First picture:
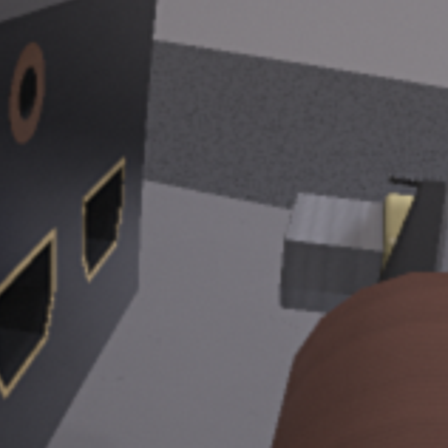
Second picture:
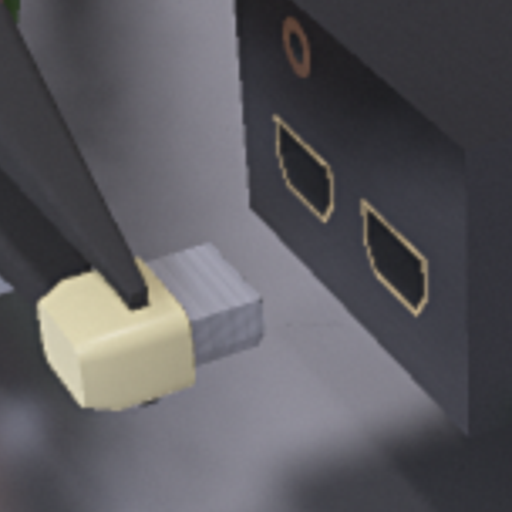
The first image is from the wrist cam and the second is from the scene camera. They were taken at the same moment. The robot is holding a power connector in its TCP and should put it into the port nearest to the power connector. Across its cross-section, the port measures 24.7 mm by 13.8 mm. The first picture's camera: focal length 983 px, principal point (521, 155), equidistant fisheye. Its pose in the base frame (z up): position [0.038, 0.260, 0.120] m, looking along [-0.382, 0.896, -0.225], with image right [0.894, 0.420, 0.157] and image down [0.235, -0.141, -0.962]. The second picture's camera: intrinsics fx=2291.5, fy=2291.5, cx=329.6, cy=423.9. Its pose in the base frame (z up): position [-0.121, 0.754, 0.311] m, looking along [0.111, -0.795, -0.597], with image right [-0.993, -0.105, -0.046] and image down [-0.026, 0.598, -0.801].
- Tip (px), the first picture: (287, 251)
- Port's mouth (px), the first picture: (103, 220)
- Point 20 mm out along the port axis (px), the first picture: (216, 235)
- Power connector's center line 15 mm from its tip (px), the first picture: (377, 262)
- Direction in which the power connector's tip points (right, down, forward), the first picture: [-0.98, -0.13, -0.17]
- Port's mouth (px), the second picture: (394, 261)
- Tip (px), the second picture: (238, 297)
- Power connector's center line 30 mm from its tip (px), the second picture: (97, 342)
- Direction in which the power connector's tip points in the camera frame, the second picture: [0.89, -0.31, 0.34]
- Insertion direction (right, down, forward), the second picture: [0.89, -0.30, 0.34]
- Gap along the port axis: 32.5 mm
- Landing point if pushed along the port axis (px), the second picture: (385, 251)
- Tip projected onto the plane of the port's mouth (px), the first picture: (97, 226)
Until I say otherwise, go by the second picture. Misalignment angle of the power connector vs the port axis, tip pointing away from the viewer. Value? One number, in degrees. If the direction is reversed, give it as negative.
-0.1
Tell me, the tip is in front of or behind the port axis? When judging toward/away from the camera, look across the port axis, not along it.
Behind
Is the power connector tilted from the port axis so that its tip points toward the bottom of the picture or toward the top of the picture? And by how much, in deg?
Up, 0.3°
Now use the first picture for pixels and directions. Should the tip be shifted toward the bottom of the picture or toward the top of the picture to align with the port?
Up
